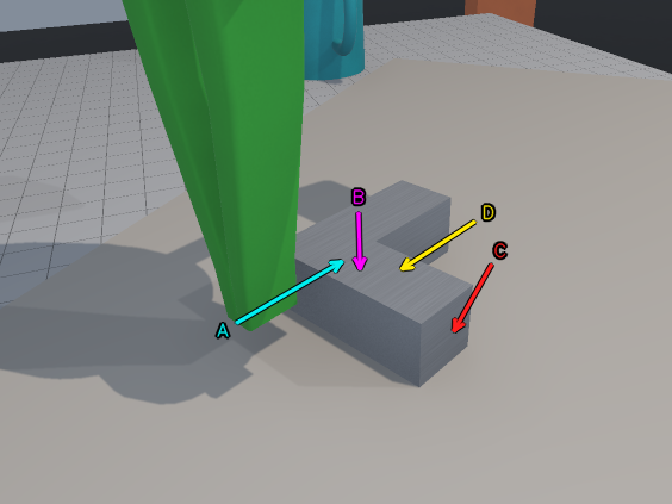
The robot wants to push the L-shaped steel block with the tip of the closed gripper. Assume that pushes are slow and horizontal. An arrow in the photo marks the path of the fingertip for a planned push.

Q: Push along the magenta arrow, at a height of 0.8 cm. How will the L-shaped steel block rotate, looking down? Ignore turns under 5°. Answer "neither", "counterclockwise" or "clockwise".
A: neither
